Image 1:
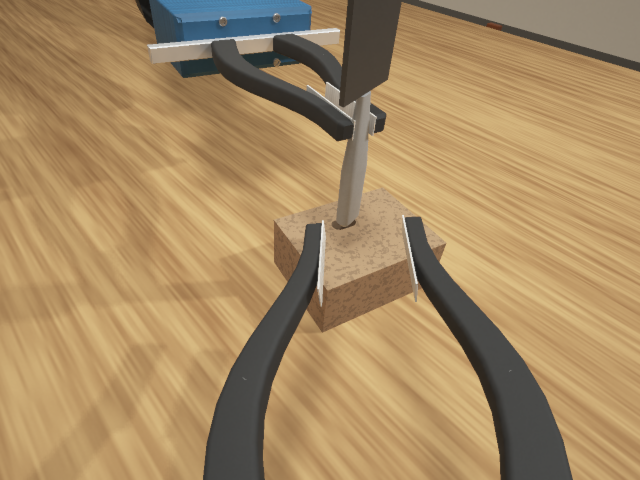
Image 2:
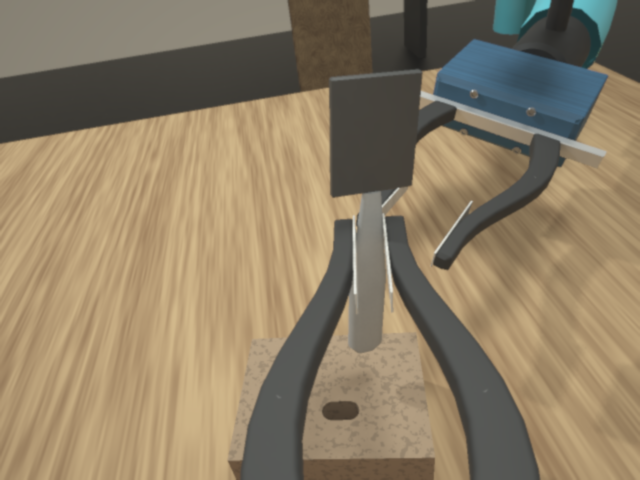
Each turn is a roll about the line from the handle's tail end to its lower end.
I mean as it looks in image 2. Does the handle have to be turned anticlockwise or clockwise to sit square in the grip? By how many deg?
Clockwise, 20°

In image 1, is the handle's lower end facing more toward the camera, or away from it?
Away

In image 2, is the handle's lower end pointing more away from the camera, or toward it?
Away

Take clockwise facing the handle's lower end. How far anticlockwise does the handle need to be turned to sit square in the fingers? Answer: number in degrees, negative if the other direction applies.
20

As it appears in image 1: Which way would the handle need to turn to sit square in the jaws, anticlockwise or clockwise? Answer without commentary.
Clockwise

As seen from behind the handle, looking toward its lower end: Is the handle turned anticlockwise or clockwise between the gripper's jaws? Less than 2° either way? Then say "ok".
Anticlockwise
